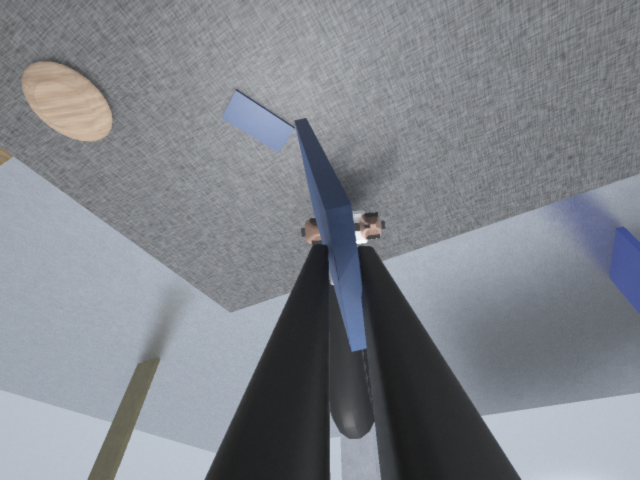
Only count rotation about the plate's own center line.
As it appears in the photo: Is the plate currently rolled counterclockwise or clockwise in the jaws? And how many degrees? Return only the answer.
11.7° counterclockwise
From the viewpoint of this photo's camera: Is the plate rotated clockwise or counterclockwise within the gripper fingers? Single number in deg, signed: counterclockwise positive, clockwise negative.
11.7
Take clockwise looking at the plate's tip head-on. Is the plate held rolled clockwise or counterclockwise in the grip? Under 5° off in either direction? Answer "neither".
Clockwise
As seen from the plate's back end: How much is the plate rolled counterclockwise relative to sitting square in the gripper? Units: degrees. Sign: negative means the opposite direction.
11.7
